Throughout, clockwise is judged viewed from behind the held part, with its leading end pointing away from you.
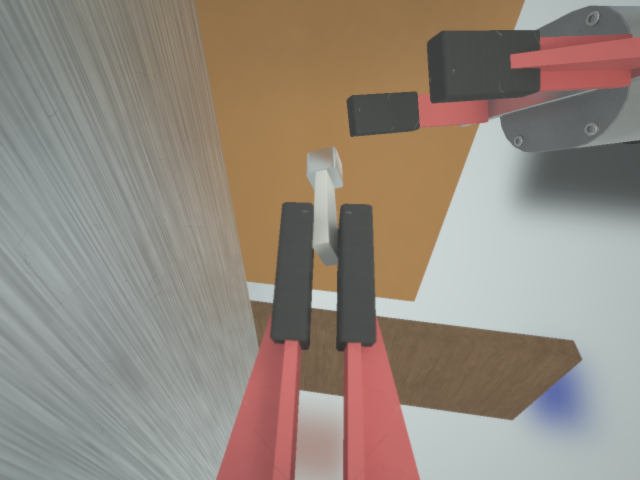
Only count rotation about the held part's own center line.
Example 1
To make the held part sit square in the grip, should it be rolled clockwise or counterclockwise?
Clockwise
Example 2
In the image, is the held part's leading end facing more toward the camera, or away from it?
Away
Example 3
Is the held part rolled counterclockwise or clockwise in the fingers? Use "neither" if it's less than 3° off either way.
Counterclockwise
